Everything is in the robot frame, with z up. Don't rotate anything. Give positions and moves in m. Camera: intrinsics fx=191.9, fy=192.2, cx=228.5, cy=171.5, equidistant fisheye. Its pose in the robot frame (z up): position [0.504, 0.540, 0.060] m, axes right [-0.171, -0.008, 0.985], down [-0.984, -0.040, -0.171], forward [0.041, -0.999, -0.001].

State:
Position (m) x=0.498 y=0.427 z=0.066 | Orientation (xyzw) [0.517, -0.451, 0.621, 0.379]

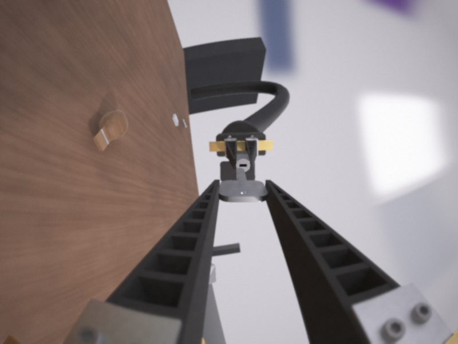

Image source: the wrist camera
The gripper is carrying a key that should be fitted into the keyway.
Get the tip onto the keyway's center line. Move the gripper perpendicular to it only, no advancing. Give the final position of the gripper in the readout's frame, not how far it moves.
x=0.495 y=0.426 z=0.069
